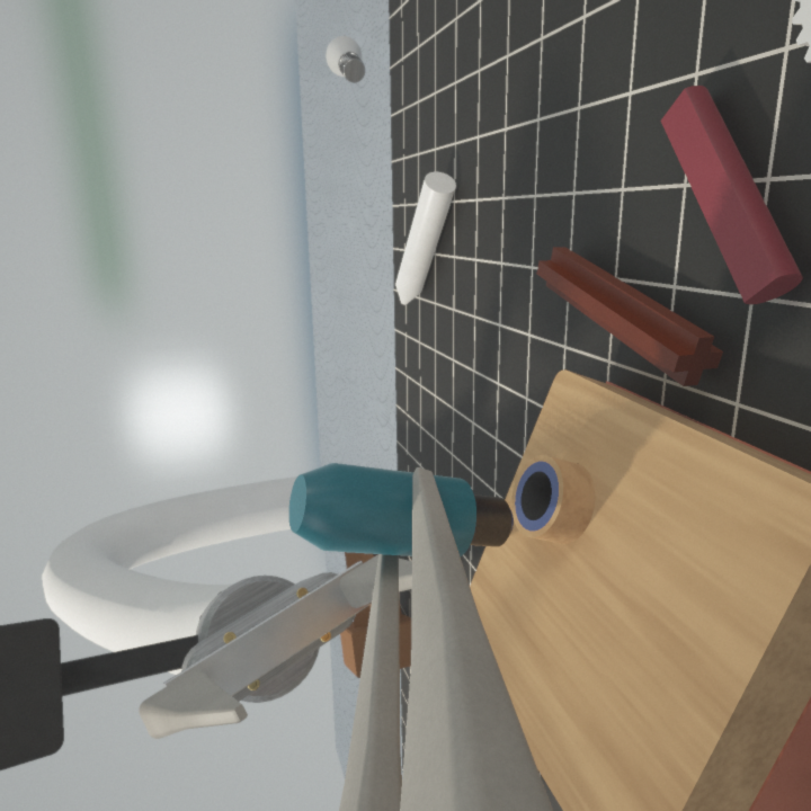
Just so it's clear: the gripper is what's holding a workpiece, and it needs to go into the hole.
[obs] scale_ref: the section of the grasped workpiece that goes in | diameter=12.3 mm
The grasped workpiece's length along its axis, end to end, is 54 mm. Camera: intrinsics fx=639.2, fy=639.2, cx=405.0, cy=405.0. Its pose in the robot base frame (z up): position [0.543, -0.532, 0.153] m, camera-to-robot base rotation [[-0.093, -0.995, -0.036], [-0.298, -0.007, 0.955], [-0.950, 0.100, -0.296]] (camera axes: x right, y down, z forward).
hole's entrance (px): [536, 495]
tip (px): [503, 522]
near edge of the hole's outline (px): [551, 498]
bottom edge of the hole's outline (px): [531, 520]
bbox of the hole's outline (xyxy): [521, 471, 551, 520]
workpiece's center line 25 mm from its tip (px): [414, 514]
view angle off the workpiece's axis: 56°
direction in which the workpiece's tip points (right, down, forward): [0.90, 0.15, 0.41]
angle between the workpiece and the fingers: 73°
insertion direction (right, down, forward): [0.89, 0.24, 0.39]
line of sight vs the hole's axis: 54°
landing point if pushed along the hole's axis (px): [526, 527]
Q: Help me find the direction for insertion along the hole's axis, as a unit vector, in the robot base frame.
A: [-0.34, 0.10, -0.94]
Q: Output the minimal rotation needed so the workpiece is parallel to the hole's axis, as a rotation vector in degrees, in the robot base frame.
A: [-1, 5, 1]
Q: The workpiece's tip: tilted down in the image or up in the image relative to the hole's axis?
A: up
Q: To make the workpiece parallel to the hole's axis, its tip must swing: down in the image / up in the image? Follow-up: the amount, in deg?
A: 5° down
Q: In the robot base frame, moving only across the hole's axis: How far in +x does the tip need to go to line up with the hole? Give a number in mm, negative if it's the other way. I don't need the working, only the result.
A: +7.8
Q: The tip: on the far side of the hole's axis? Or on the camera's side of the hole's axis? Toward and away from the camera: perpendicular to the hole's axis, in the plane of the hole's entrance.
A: far side
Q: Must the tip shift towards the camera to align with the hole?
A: yes
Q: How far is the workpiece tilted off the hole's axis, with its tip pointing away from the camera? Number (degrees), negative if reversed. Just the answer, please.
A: +1
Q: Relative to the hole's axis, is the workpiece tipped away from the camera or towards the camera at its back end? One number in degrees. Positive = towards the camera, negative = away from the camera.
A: +1
